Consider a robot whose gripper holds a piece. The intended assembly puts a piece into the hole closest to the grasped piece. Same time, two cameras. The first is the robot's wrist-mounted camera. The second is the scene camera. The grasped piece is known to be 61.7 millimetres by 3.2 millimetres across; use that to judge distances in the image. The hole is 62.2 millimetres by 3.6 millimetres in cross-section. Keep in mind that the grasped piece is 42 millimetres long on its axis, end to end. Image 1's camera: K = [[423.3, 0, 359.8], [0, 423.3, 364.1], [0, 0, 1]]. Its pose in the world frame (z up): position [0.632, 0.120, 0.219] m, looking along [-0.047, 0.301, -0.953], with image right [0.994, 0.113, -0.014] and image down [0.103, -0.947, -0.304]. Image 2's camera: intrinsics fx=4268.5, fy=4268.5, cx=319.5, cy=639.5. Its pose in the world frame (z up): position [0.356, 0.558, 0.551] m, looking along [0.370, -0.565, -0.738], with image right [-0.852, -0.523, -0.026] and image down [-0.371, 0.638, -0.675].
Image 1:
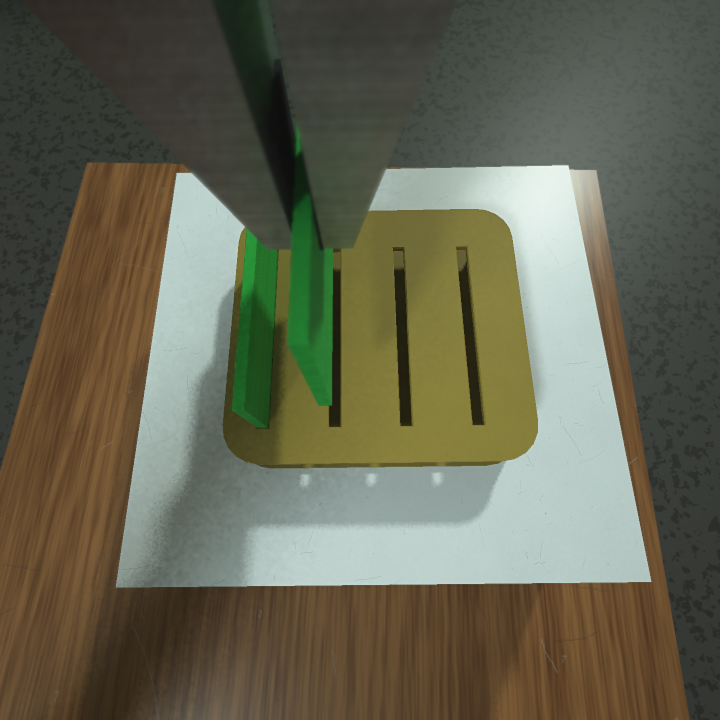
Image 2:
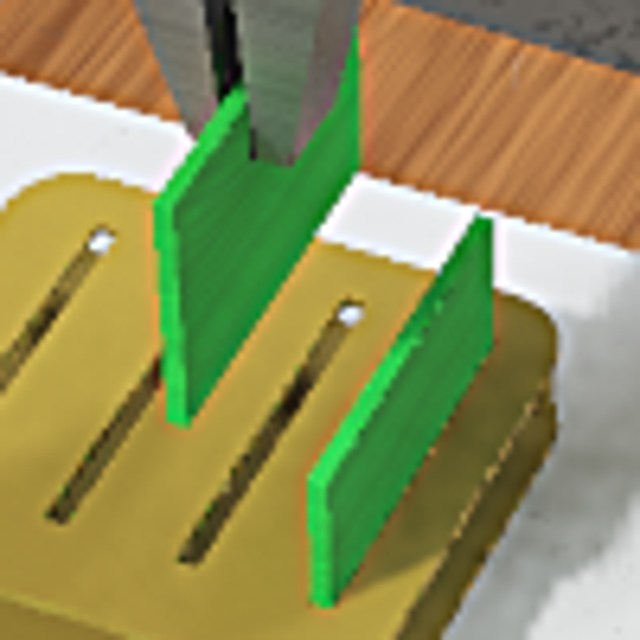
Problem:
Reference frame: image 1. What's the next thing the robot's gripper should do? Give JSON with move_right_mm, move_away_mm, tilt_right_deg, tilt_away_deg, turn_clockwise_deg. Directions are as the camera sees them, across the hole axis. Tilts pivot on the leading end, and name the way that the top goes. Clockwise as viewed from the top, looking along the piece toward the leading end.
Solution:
{"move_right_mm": 0.1, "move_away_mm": -0.2, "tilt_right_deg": 0, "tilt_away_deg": 0, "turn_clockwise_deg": 0}
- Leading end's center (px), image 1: (326, 290)
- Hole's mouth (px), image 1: (334, 331)
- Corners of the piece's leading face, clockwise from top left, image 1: (322, 192), (333, 192), (331, 405), (318, 406)
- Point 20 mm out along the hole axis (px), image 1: (329, 304)
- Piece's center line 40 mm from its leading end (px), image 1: (305, 180)
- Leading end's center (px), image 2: (268, 291)
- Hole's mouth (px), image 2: (274, 426)
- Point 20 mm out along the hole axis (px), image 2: (269, 331)
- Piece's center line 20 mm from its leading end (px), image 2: (263, 189)
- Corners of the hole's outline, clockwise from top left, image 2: (346, 295), (367, 301), (197, 565), (175, 558)
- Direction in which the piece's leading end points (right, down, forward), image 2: [0.03, 0.67, 0.74]
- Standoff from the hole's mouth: 28.4 mm
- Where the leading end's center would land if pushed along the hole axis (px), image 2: (274, 427)
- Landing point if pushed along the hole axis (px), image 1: (334, 331)
